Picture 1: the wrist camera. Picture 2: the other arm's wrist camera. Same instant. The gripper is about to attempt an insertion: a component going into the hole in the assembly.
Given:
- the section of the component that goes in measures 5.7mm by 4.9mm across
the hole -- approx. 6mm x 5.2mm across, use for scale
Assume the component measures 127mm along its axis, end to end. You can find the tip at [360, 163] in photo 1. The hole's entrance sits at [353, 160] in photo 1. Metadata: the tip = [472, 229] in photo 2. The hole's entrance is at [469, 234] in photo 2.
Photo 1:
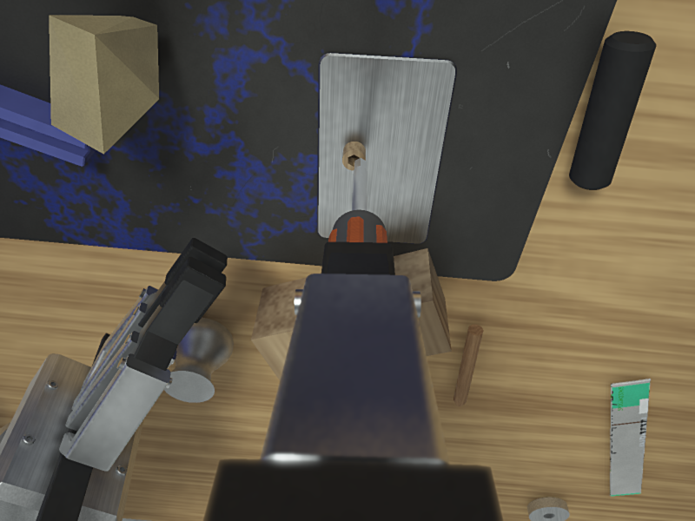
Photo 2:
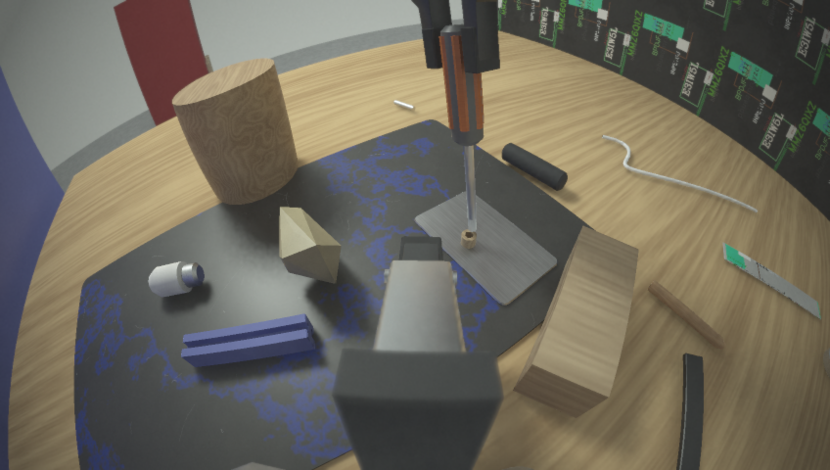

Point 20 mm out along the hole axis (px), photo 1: [352, 186]
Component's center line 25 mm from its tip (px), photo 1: [359, 186]
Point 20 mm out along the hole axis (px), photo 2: [471, 212]
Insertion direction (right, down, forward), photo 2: [0.04, 0.69, 0.73]
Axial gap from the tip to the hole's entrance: 2.6 mm
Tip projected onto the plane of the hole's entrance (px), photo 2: [472, 232]
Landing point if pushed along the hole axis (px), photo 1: [360, 160]
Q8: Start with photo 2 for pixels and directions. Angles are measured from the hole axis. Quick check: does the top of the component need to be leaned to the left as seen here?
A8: No.
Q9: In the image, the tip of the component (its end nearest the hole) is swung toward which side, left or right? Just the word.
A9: right
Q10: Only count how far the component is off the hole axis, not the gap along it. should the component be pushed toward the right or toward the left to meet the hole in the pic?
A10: toward the left
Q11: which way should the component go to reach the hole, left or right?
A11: left
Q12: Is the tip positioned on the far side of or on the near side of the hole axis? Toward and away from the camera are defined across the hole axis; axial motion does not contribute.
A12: Far side
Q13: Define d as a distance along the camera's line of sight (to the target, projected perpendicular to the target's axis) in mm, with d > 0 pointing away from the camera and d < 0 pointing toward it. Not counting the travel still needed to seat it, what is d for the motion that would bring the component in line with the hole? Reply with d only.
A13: -2.3
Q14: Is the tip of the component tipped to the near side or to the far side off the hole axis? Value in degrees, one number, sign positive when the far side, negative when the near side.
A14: -8
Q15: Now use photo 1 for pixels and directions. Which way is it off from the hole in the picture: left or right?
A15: Right
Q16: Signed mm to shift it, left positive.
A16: 2.9 mm
